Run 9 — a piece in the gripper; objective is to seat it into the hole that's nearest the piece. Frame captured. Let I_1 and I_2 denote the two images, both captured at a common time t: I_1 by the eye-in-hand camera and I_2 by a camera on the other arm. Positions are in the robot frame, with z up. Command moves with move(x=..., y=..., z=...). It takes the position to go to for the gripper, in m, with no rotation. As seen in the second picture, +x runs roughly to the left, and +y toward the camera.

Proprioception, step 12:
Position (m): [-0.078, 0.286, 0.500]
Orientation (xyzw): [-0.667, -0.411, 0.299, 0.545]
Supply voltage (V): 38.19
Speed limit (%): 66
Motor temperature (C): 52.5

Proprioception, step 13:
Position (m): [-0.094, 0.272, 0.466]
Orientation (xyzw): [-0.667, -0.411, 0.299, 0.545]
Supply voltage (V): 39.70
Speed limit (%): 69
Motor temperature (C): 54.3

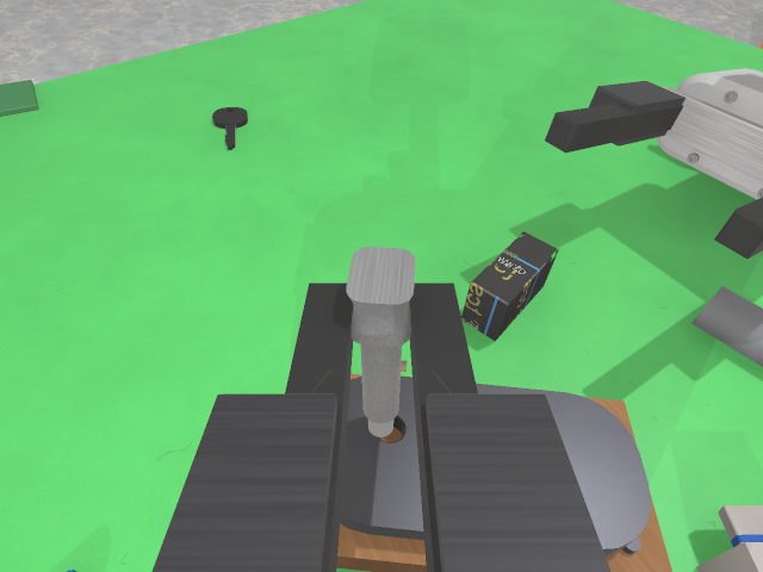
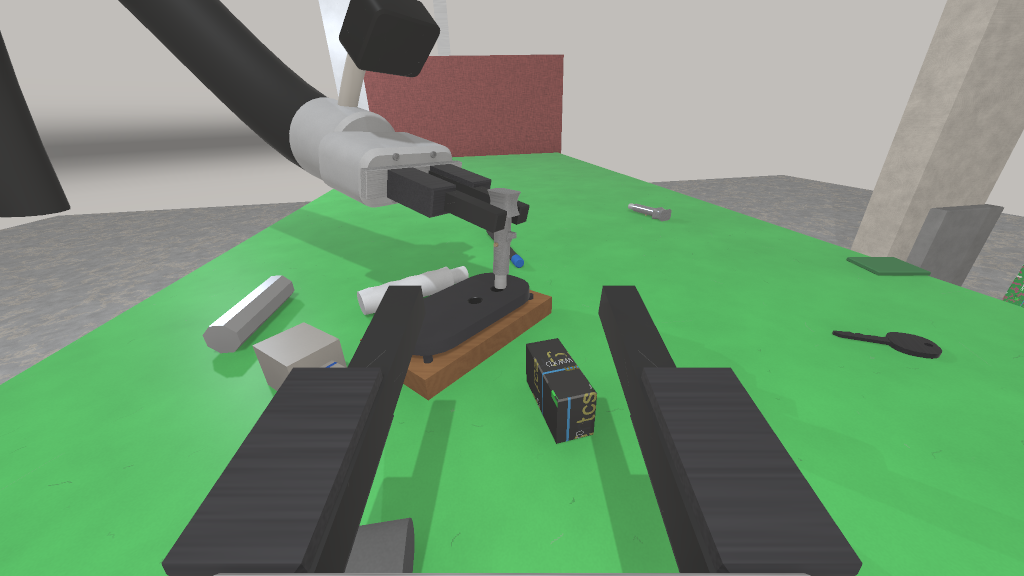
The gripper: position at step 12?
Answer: [-0.078, 0.286, 0.500]
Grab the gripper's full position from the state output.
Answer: [-0.094, 0.272, 0.466]
